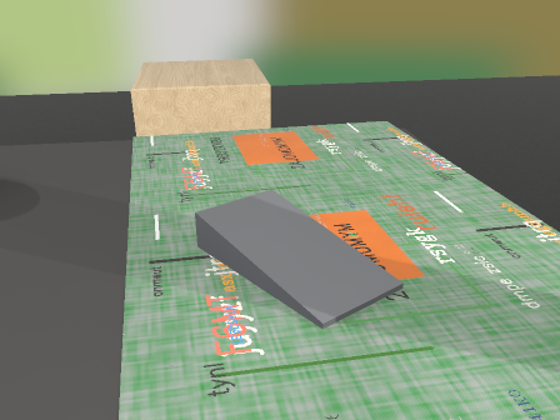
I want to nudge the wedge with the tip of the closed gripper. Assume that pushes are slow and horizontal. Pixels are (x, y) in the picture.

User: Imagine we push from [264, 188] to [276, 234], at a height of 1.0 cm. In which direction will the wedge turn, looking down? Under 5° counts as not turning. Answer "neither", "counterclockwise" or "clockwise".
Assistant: neither
